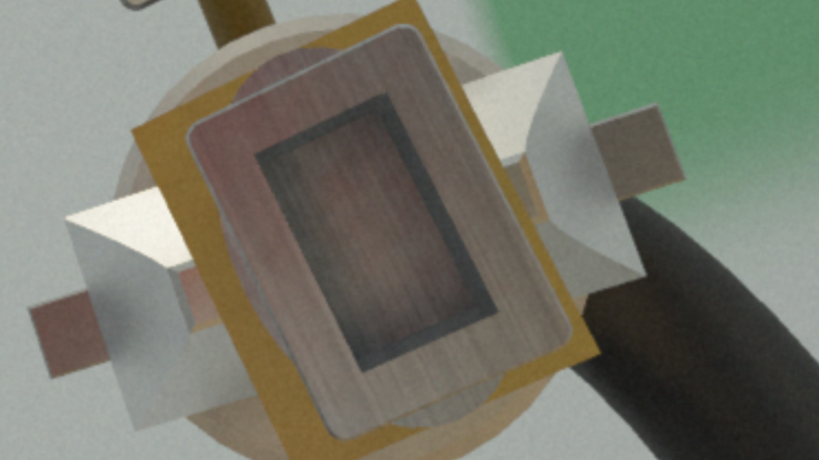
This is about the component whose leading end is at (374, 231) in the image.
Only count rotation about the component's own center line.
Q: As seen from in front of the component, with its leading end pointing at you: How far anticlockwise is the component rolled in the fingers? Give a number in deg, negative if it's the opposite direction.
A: 7
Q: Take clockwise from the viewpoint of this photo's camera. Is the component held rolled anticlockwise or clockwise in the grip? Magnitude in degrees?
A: anticlockwise, 7°
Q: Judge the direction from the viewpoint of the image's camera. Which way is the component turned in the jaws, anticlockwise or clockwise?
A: anticlockwise
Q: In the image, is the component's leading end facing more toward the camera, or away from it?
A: toward
